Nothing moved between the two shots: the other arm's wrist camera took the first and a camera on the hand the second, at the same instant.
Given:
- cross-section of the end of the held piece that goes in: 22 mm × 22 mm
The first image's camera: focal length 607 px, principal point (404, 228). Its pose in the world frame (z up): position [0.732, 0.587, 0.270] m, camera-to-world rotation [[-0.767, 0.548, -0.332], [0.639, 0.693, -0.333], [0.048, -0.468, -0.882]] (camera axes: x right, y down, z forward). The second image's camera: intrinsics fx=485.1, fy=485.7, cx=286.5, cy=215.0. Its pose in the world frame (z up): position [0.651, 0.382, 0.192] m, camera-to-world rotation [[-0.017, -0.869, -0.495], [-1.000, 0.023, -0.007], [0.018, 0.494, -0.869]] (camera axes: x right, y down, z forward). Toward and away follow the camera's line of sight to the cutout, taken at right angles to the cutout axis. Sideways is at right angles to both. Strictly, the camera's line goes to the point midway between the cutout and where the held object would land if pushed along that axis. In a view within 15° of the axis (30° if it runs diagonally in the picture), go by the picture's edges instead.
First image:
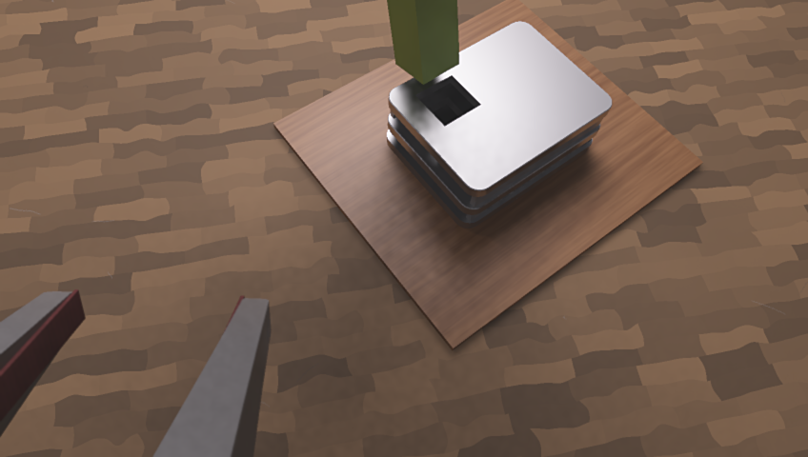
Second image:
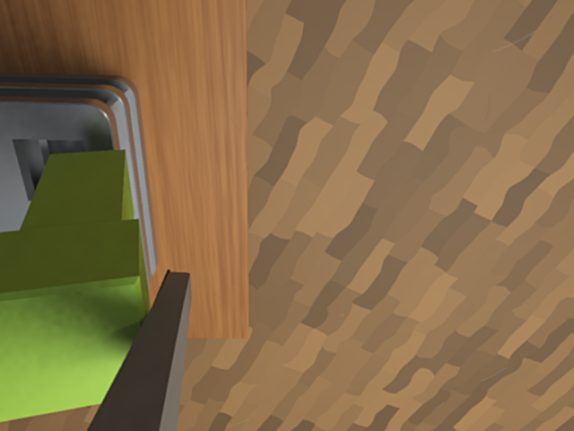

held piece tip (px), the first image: (427, 64)
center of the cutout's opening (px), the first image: (448, 100)
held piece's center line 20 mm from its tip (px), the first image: (424, 27)
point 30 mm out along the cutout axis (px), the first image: (456, 55)
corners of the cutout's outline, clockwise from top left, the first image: (415, 95), (451, 74), (481, 104), (444, 126)
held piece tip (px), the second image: (94, 183)
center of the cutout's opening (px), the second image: (54, 171)
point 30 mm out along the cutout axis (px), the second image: (13, 215)
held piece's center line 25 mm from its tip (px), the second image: (87, 222)
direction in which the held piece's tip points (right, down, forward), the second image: [-0.26, -0.48, 0.84]
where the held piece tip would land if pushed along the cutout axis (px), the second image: (104, 170)
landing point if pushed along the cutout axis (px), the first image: (425, 79)
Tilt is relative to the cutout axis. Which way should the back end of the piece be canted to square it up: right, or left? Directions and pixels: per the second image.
It should be canted left.
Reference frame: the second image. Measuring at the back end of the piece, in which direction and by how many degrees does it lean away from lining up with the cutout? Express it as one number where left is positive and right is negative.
-10.0°
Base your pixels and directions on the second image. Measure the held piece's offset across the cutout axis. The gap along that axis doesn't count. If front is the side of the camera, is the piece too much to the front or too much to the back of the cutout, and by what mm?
Too much to the front, 12.0 mm.
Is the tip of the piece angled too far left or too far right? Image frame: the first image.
Too far right
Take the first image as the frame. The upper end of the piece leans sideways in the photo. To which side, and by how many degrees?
Left, 10.1°
